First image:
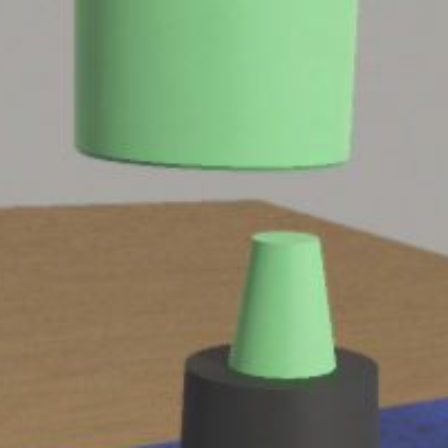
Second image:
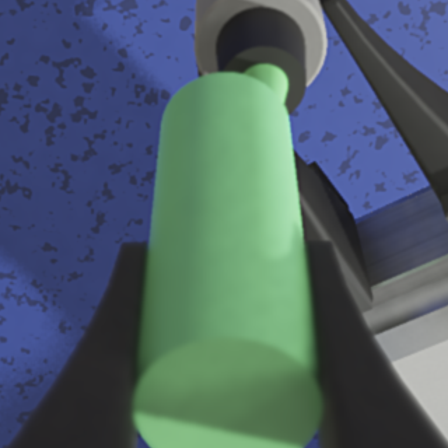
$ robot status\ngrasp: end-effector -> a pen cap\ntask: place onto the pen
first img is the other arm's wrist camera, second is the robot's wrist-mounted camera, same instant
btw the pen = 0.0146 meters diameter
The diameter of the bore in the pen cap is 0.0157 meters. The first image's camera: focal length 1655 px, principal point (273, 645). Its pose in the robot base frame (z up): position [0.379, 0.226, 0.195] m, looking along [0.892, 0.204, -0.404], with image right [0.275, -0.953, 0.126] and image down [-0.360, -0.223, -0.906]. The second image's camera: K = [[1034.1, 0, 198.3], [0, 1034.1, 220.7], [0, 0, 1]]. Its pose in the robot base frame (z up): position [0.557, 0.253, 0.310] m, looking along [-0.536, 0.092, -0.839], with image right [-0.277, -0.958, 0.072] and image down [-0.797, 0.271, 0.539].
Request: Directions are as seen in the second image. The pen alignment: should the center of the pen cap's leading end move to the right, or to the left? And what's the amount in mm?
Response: 5.9 mm right
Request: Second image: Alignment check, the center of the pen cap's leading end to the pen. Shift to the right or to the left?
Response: Right
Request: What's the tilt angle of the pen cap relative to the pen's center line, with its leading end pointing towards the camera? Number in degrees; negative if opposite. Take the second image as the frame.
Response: -2
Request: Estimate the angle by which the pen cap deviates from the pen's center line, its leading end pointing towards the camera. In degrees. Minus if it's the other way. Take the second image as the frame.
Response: -2
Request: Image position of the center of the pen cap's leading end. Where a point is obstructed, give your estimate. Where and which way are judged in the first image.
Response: (211, 155)
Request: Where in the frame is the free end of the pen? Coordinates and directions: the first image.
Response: (285, 237)
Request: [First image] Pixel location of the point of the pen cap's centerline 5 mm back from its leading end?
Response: (214, 75)
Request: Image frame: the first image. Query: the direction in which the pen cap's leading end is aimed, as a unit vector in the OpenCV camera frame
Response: [-0.04, 0.93, 0.37]
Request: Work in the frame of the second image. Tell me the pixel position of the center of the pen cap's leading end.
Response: (225, 129)
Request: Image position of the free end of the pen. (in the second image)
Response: (265, 113)
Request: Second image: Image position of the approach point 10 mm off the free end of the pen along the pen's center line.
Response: (268, 149)
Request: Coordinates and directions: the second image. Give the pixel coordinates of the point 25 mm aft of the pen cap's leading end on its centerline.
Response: (226, 228)
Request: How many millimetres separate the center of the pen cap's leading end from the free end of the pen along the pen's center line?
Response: 4.7 mm
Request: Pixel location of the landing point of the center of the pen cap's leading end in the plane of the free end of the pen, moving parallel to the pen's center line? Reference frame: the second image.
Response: (224, 113)
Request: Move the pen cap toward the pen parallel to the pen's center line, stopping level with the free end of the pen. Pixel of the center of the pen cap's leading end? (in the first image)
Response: (211, 227)
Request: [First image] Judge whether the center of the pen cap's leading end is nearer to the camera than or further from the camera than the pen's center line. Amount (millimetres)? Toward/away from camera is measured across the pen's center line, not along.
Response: 3.1 mm further
